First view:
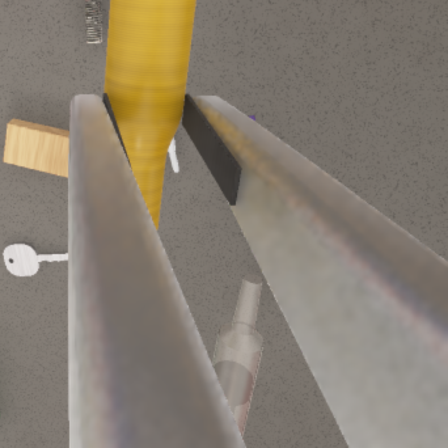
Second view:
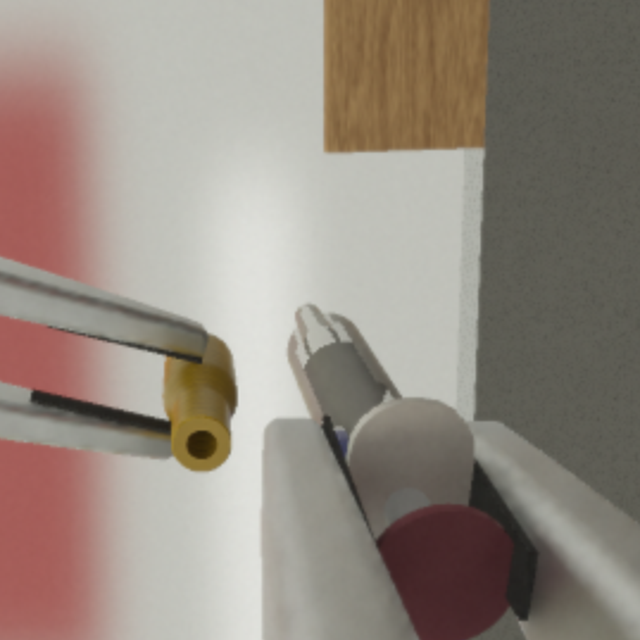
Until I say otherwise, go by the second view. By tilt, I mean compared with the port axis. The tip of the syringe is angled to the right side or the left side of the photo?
It is angled to the left side.
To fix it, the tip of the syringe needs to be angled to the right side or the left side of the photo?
It needs to be angled to the right side.
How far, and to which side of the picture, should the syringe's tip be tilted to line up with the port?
2° to the right
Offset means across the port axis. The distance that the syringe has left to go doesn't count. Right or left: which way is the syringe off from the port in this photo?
It's off to the right.
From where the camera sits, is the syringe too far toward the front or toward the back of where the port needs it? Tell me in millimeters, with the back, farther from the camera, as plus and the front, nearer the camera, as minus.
-27 mm
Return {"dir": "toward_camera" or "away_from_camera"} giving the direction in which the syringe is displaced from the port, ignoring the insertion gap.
{"dir": "toward_camera"}
